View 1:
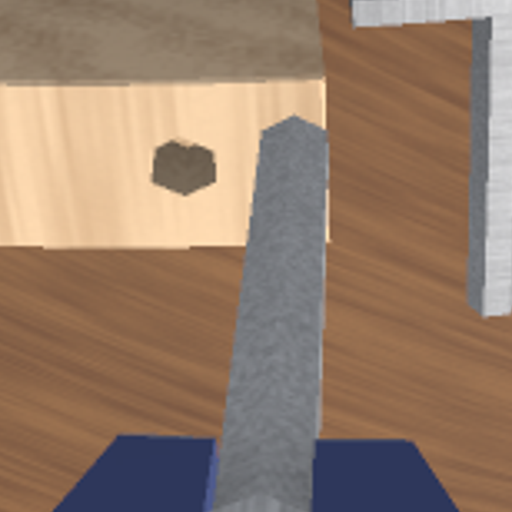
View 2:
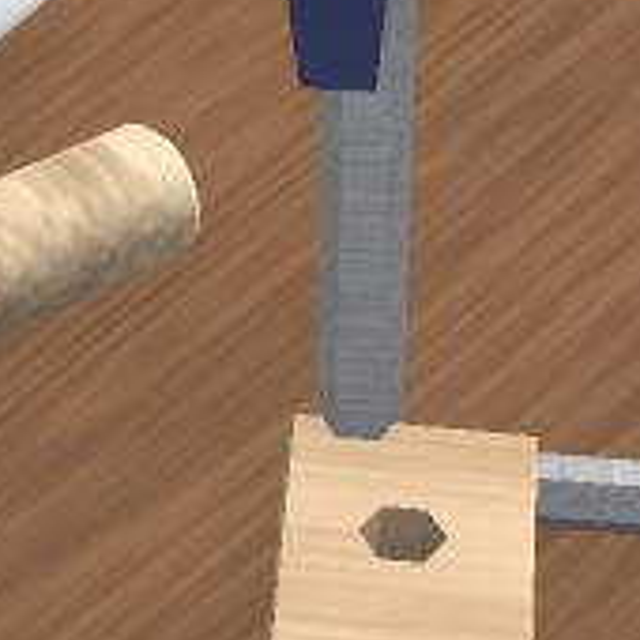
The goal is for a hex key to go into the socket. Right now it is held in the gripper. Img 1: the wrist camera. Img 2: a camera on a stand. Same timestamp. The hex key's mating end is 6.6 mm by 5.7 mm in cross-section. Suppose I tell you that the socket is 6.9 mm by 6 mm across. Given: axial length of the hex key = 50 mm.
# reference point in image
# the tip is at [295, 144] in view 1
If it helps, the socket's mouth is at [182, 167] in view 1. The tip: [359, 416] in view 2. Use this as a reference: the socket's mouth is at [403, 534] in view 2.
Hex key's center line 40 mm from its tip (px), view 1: [268, 484]
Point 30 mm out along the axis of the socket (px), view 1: [167, 410]
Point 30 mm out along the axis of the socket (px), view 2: [440, 223]
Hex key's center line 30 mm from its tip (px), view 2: [366, 123]
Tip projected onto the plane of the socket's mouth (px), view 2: [357, 440]
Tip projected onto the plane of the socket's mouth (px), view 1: [294, 127]
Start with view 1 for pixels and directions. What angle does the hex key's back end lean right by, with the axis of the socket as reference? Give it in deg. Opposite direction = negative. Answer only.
-5
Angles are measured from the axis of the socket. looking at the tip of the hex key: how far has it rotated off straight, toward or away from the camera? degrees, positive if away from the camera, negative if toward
+3°
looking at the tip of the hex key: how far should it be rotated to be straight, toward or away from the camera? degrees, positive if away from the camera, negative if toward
-3°
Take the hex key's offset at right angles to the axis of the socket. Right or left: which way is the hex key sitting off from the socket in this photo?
right
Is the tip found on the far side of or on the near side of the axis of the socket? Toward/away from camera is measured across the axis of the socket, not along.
Near side
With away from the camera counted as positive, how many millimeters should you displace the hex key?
4.7 mm
